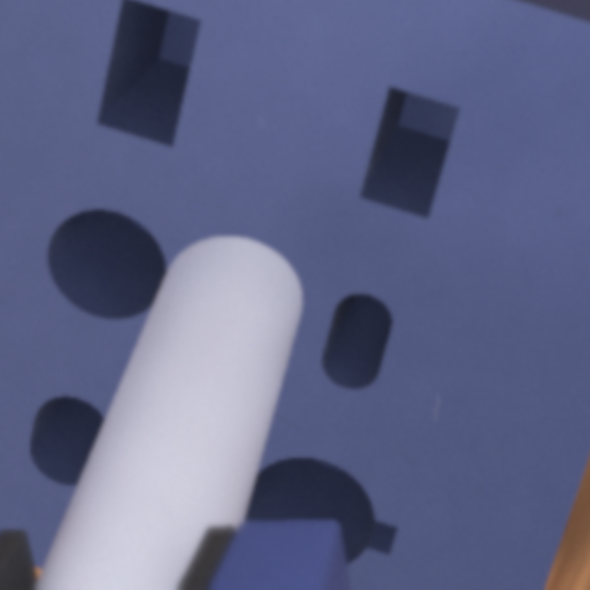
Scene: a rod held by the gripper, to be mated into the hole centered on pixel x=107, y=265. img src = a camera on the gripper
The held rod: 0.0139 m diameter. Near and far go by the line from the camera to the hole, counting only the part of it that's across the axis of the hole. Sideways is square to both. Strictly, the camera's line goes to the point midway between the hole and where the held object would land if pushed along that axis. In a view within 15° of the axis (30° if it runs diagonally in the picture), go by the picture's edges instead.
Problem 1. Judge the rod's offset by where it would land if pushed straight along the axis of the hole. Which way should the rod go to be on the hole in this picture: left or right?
left
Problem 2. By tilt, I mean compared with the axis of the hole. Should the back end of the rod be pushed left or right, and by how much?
Left, 7°
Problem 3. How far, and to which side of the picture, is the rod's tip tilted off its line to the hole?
7° to the left
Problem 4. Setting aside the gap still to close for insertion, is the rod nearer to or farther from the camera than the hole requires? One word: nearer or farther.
nearer
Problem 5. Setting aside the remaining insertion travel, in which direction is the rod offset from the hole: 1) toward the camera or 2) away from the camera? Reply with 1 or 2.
1
